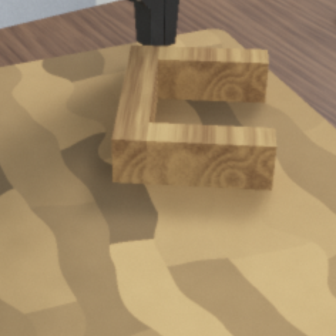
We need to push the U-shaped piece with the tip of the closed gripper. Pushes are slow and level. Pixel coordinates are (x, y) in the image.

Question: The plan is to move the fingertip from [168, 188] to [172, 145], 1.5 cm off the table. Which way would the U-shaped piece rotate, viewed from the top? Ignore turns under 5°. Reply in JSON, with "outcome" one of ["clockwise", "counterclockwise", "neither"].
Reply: {"outcome": "neither"}
